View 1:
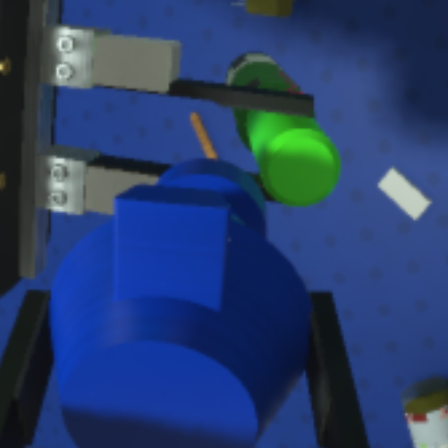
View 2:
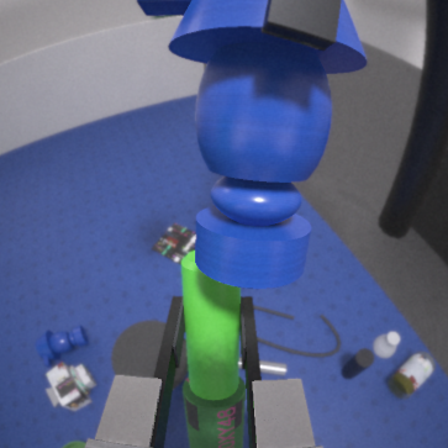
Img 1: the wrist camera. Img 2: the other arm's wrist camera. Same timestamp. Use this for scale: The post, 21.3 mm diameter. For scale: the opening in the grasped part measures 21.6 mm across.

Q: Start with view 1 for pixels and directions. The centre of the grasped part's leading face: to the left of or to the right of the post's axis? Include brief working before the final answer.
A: Leading end at [206, 214], post at [301, 170]
Gap along the axis ≈ 6.7 mm
Pushed straight on, it lands at [206, 206]
Its miss has a component of 101.3 px to the left
Scale that way ≈ 3.87 px/mm
Offset = 101.3 / 3.87 = 26.2 mm
Final answer: Left
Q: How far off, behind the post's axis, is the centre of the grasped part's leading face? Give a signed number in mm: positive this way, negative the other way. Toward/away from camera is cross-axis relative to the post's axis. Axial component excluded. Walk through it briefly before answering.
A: View 1: leading end at [206, 214], post at [301, 170]
View 2: leading end at [249, 261], post at [211, 255]
Let g be the gap along the axis, d the offset away from view 1's camera, and s the offset to the right in view 1
s ≈ -26.2 mm
In view 1 it looks -1.1 mm out along the axis: 0.31 g + 0.92 d + 0.23 s = -1.1
In view 2 it looks -1.7 mm out along the axis: 0.94 g + 0.1 d + 0.32 s = -1.7
Solving: g = 6.8 mm, d = 3.1 mm
Final answer: 3.1
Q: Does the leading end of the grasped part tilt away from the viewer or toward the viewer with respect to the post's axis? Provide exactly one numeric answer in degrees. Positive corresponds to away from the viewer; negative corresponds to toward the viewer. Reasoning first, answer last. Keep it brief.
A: Leading end at [206, 214]
50 mm back along its center line: [181, 319]
If it were straight, that would be at [208, 306]
The difference has a component of 7.5 px away from the viewer
At about 4.87 px/mm, that's 7.5 / 4.87 = 1.5 mm
Its back end leans asin(1.5 / 50) = 2° that way, so its leading end points toward the viewer
Final answer: -2
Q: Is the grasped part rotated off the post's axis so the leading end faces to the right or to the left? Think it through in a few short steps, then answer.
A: Leading end at [206, 214]
50 mm back along its center line: [181, 319]
If it were straight, that would be at [208, 306]
The difference has a component of 29.5 px to the left
At about 5.46 px/mm, that's 29.5 / 5.46 = 5.4 mm
Its back end leans asin(5.4 / 50) = 6° that way, so its leading end points to the right
Final answer: Right
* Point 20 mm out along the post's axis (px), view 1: [314, 194]
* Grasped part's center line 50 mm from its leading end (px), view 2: [266, 71]
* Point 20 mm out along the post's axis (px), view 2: [210, 199]
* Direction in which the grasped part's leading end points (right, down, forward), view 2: [-0.07, 0.95, 0.32]
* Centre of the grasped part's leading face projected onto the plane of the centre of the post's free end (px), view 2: [249, 283]
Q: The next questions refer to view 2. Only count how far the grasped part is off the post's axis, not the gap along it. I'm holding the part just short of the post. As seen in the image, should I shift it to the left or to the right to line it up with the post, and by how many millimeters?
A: To the left, 12.0 mm
